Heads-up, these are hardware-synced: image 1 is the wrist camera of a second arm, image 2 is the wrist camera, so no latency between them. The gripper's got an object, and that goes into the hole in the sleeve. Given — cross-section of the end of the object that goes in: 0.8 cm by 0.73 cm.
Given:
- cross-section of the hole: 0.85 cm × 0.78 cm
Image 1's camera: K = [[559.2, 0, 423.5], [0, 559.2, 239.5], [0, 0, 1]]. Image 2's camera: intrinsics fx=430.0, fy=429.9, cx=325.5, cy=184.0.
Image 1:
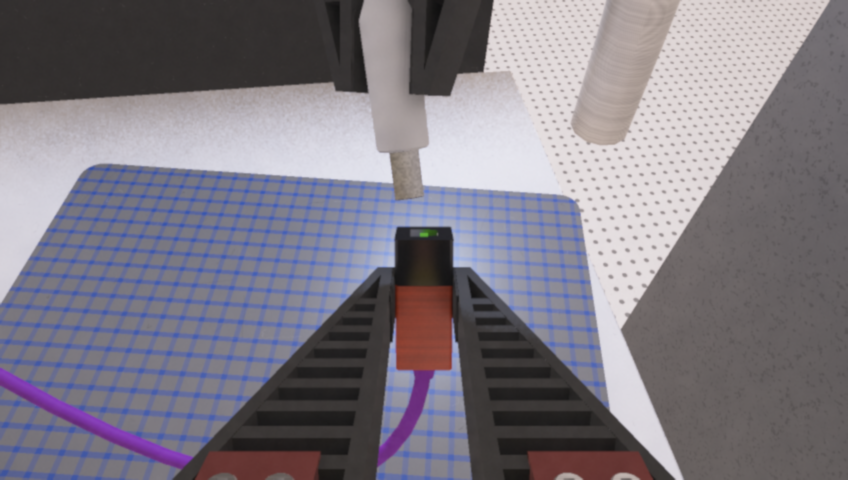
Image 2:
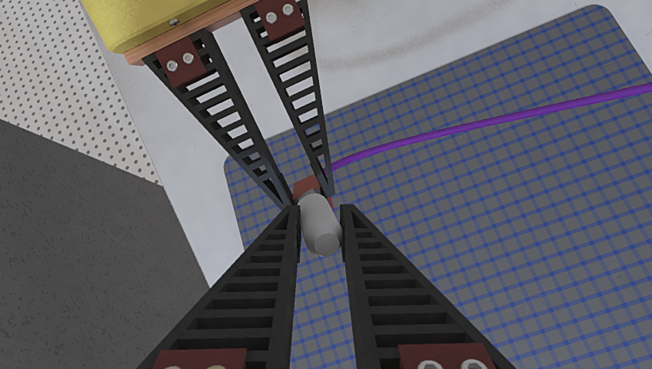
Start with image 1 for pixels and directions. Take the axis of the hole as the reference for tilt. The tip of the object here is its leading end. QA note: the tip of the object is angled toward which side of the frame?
Right
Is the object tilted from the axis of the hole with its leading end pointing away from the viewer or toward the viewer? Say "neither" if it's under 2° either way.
neither
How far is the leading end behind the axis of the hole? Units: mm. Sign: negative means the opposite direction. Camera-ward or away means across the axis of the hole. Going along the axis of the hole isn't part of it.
-14
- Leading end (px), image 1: (409, 196)
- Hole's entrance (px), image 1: (423, 232)
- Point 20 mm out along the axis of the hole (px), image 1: (423, 162)
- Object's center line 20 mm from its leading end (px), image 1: (399, 116)
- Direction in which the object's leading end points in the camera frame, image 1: [0.12, 0.96, 0.26]
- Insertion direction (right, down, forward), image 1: [0.00, 0.97, 0.24]
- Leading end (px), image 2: (309, 200)
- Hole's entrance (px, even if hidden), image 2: (314, 218)
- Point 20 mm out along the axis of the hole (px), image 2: (315, 237)
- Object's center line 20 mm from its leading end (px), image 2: (315, 215)
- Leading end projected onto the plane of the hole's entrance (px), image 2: (308, 189)
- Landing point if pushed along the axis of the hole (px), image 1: (409, 245)
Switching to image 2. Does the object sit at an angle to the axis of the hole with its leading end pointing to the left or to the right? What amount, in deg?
6° left
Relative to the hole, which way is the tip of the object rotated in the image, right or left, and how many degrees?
Left, 6 degrees
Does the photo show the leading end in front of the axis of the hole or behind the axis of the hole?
In front
